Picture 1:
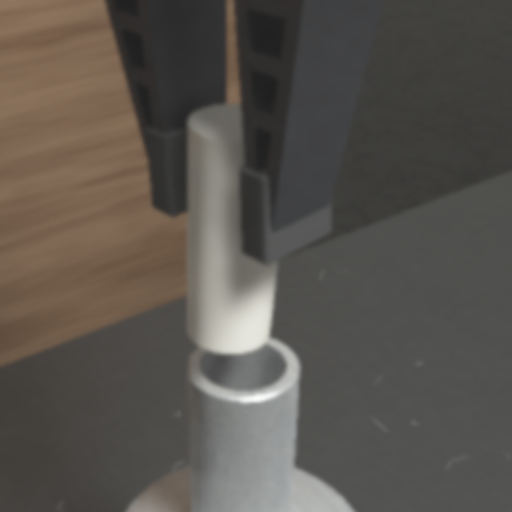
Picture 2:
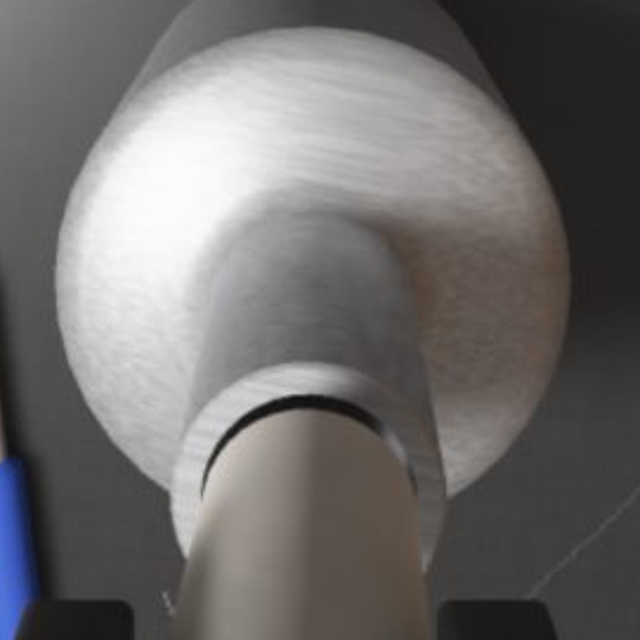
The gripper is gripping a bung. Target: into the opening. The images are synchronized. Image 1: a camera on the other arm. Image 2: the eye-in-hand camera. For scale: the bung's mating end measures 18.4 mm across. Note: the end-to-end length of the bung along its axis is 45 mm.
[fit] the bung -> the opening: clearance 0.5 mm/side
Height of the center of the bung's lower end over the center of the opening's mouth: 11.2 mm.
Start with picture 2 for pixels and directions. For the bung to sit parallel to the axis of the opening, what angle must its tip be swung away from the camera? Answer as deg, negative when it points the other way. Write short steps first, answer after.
Tip at (309,513)
10 mm back along its center line: (304,584)
If it were straight, that would be at (308,578)
The difference has a component of 5.9 px away from the camera
At about 13.16 px/mm, that's 5.9 / 13.16 = 0.4 mm
Its rear end leans asin(0.4 / 10) = 2° that way, so its tip points towards the camera
Answer: 2
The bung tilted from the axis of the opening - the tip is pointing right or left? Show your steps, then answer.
Tip at (309,513)
10 mm back along its center line: (304,584)
If it were straight, that would be at (308,578)
The difference has a component of 3.8 px left
At about 13.41 px/mm, that's 3.8 / 13.41 = 0.3 mm
Its rear end leans asin(0.3 / 10) = 2° that way, so its tip points right
Answer: Right
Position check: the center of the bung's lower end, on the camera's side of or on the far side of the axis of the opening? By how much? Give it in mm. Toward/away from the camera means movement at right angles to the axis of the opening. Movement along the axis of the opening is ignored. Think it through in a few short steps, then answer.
Picture 2: tip at (309,513), opening at (308,500)
Picture 1: tip at (227,329), opening at (243,364)
Let g be the gap along the axis, d the offset away from picture 2's camera, and s the offset to the right in picture 2
s ≈ 0.0 mm
In picture 2 it looks 0.9 mm out along the axis: 0.44 g + 0.9 d = 0.9
In picture 1 it looks 7.2 mm out along the axis: 0.81 g + 0.4 d + 0.43 s = 7.2
Solving: g = 11.1 mm, d = -4.4 mm
Answer: Camera's side, 4.4 mm
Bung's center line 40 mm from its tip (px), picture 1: (239,150)
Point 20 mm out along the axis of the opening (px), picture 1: (244,286)
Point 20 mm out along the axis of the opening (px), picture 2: (307,628)
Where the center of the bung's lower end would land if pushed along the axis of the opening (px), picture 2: (309,451)
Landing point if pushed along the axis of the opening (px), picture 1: (227,372)
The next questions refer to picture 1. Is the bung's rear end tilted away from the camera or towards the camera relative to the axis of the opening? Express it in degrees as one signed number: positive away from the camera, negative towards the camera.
1
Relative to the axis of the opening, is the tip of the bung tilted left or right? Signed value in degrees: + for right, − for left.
-3
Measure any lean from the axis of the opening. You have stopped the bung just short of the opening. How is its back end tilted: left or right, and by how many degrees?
Right, 3°
